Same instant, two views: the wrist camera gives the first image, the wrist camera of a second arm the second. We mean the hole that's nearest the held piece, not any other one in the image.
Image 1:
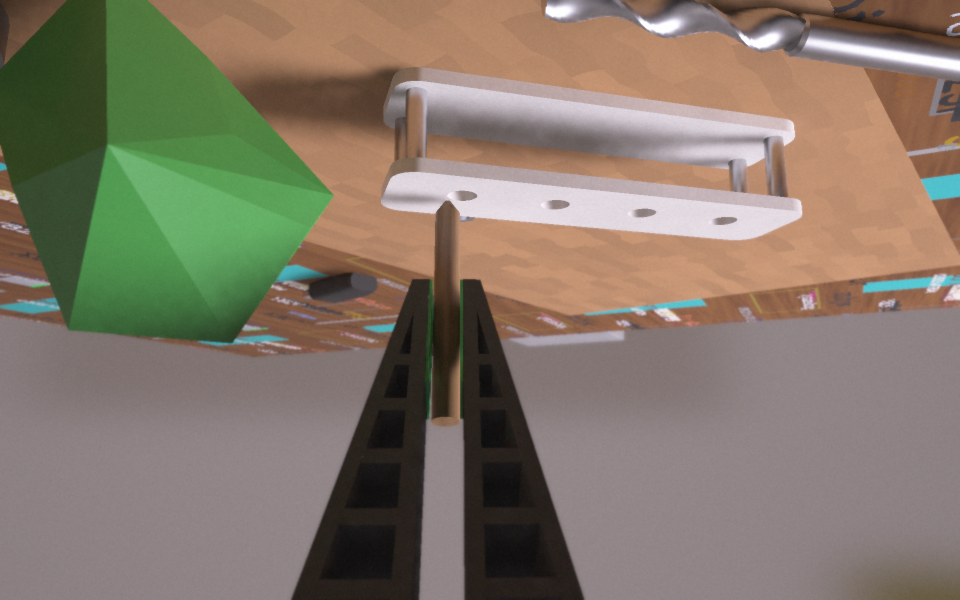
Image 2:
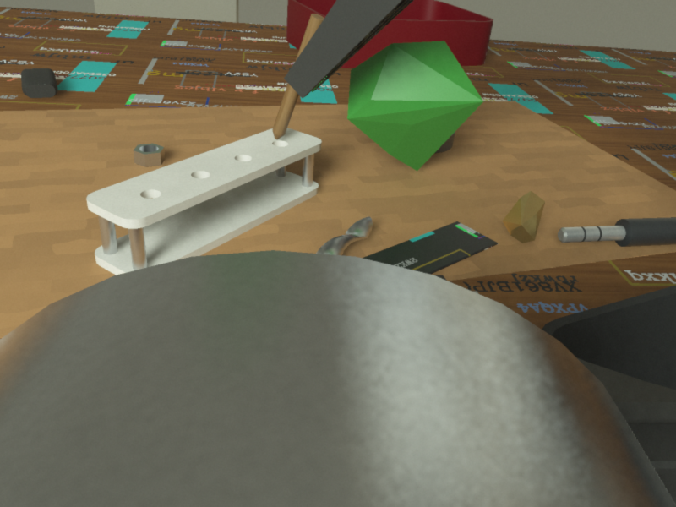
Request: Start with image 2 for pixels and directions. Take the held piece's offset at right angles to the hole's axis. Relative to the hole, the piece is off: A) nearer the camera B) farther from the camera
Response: B
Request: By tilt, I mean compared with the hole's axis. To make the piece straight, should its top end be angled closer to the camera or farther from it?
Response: It should be angled farther from the camera.
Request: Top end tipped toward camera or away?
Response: toward
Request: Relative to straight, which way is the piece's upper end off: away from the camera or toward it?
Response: Its upper end is off toward the camera.
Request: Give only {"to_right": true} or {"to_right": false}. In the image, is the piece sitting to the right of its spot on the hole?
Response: {"to_right": false}
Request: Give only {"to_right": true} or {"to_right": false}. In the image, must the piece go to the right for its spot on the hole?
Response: {"to_right": true}
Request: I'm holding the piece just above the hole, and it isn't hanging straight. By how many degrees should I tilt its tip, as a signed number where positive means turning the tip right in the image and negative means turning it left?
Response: 15.5°
